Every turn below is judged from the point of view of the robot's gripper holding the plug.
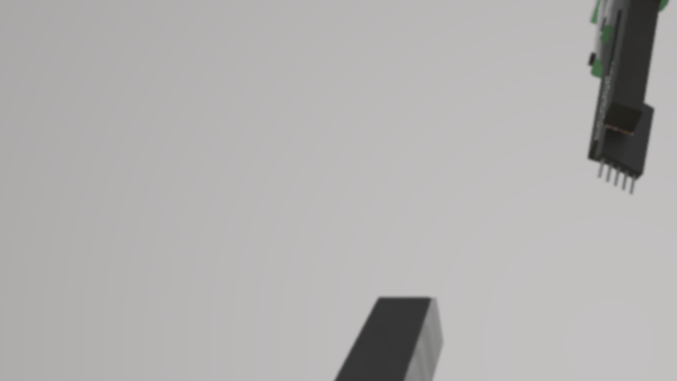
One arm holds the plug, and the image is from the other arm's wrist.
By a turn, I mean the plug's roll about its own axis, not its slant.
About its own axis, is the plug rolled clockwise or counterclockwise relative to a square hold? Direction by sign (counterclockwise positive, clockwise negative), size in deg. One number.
14
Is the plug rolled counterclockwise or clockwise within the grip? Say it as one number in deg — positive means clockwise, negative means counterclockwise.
-14
